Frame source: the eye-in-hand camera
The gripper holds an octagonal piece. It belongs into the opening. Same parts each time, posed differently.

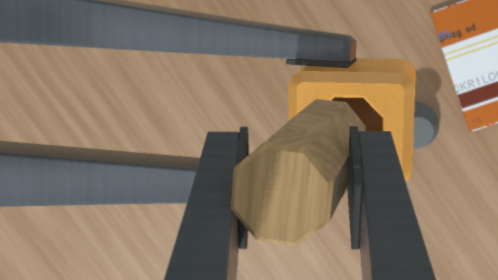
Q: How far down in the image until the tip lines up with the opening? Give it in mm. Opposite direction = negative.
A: 4

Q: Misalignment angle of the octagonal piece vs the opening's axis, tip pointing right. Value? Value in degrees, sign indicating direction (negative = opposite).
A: 1

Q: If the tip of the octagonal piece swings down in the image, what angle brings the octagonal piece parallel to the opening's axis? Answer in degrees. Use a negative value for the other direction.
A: -1

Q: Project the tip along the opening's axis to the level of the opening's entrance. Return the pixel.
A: (339, 114)

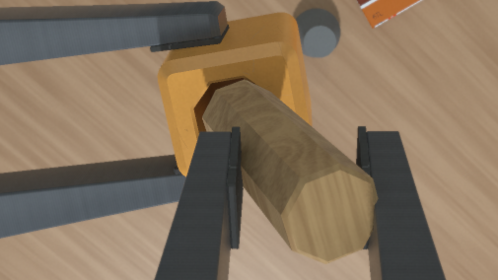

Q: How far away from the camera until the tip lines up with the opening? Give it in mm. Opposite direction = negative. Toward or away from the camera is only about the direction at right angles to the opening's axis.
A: 2

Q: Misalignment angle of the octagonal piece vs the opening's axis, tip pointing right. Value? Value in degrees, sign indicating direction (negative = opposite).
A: -18

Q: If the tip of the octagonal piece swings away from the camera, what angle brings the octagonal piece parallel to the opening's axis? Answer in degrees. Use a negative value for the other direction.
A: -5

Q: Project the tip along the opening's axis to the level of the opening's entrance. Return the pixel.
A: (240, 112)

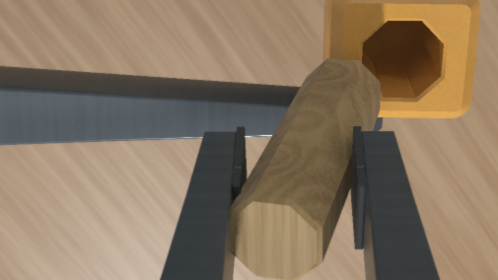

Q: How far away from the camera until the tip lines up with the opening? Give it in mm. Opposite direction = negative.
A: -2

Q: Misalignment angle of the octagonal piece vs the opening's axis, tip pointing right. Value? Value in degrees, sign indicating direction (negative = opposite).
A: 16

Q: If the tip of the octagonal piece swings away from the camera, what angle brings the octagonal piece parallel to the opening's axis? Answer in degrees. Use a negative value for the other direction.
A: 2

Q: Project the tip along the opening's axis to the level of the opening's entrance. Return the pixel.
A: (343, 88)

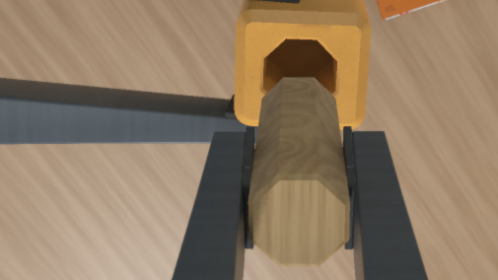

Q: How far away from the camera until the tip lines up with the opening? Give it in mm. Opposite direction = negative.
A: -3

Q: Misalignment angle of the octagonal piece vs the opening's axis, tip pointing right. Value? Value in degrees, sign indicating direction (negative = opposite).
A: -1

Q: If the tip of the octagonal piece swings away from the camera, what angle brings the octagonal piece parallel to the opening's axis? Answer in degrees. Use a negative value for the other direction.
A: -1

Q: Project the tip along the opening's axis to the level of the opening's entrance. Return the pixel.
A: (299, 89)

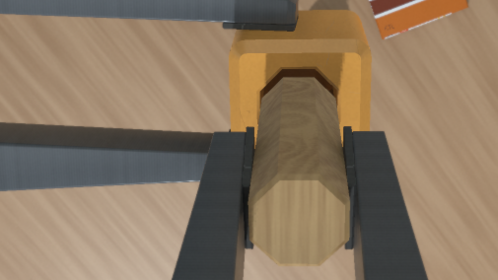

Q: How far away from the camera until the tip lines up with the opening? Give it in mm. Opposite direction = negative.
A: 0

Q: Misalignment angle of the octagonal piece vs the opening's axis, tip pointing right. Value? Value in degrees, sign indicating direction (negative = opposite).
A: 0

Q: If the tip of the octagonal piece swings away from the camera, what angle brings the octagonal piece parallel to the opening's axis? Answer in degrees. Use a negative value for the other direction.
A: 0

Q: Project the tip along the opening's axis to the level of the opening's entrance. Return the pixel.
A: (298, 107)

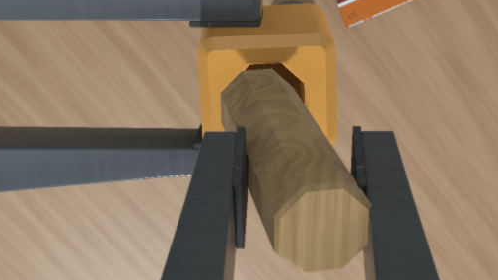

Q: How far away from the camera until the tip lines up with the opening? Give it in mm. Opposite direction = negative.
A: 2

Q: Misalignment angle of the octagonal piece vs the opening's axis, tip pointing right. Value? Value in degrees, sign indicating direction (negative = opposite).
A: -10

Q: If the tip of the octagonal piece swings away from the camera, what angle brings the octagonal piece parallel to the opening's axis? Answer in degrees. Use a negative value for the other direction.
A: 3

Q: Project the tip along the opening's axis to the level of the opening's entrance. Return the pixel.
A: (256, 90)

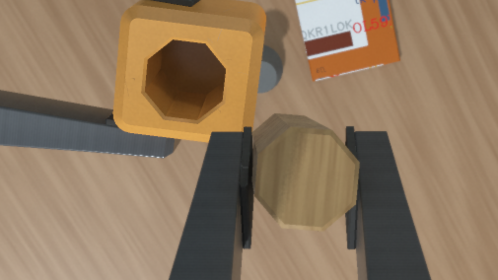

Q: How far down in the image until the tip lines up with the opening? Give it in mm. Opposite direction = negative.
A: -15

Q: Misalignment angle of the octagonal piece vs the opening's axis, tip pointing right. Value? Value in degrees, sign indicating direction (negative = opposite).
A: -3

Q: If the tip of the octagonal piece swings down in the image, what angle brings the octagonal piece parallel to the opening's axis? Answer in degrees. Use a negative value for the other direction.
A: -11

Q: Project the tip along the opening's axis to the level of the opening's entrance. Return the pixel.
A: (286, 148)

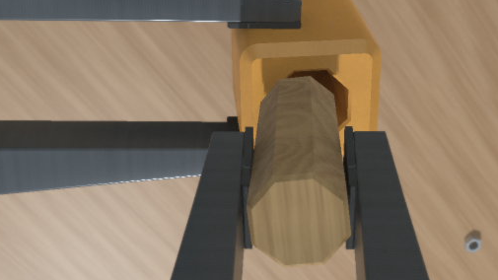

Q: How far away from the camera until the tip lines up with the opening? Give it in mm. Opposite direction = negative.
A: 2

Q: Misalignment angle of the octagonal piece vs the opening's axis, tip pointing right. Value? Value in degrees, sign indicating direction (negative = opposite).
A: 5

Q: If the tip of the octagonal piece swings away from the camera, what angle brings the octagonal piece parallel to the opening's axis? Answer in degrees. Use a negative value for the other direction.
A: -10

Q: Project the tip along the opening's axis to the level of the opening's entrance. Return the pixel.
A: (296, 103)
